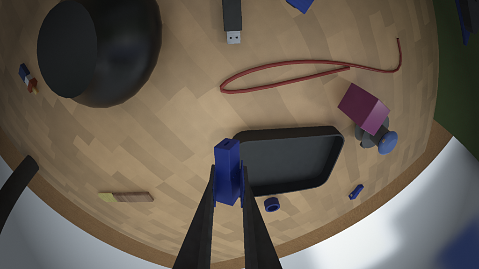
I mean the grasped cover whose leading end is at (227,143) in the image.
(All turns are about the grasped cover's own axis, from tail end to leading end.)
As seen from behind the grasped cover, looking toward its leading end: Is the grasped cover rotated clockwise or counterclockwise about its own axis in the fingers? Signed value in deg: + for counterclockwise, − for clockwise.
25
